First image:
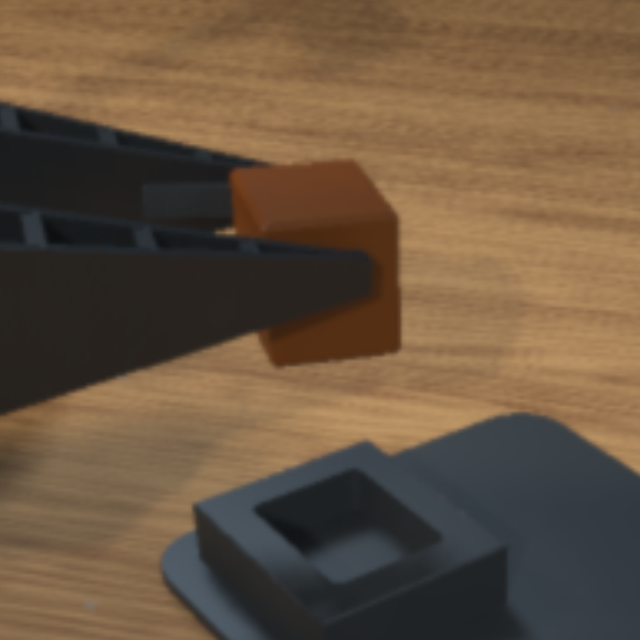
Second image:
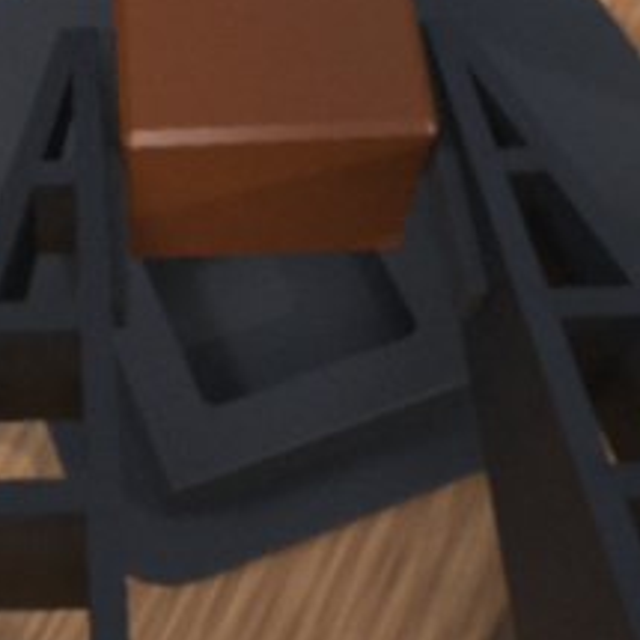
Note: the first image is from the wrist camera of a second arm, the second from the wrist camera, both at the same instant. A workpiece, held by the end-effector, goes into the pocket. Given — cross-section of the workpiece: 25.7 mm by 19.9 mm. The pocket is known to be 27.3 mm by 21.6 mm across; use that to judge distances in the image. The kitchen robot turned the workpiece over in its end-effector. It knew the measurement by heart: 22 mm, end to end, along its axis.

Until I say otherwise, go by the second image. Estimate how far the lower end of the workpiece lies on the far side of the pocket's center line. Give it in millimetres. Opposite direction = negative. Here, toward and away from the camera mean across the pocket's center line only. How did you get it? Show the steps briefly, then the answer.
The second image: bottom at (250, 166), pocket at (275, 288)
The first image: bottom at (319, 329), pocket at (347, 523)
Let g be the gap along the axis, d the offset away from the second image's camera, and s the offset to the right in the second image
s ≈ -6.3 mm
In the second image it looks 10.3 mm out along the axis: 0.43 g + 0.9 d + 0.04 s = 10.3
In the first image it looks 30.1 mm out along the axis: 0.83 g - 0.09 d - 0.55 s = 30.1
Solving: g = 31.7 mm, d = -3.4 mm
Answer: -3.4
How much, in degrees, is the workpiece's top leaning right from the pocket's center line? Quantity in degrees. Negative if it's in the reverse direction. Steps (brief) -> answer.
Bottom at (250, 166)
20 mm back along its center line: (266, 47)
If it were straight, that would be at (280, 53)
The difference has a component of 15.3 px left
At about 11.78 px/mm, that's 15.3 / 11.78 = 1.3 mm
Its top leans asin(1.3 / 20) = 4° that way, so its bottom points right
Answer: -4
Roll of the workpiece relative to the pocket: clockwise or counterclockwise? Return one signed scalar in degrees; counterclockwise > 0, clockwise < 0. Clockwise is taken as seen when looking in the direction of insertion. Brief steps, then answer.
Across its bottom, its midline runs from (129, 171) to (373, 161)
Matched to the pocket, that would run from (137, 206) to (360, 127)
So it's rolled about 19° clockwise
Answer: -19
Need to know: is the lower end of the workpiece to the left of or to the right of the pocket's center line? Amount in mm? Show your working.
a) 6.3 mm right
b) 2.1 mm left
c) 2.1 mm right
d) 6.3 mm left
Bottom at (250, 166), pocket at (275, 288)
Gap along the axis ≈ 31.7 mm
Pushed straight in, it lands at (216, 296)
Its miss has a component of 54.4 px left
Scale that way ≈ 8.59 px/mm
Offset = 54.4 / 8.59 = 6.3 mm
Answer: d
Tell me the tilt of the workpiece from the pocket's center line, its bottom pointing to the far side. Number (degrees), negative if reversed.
-1
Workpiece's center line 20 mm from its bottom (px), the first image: (312, 201)
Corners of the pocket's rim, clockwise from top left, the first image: (248, 507), (356, 466), (448, 539), (336, 585)
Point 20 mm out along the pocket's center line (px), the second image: (302, 211)
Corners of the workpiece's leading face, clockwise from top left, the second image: (124, 95), (359, 84), (387, 244), (133, 254)
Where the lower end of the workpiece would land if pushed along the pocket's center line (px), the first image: (331, 501)
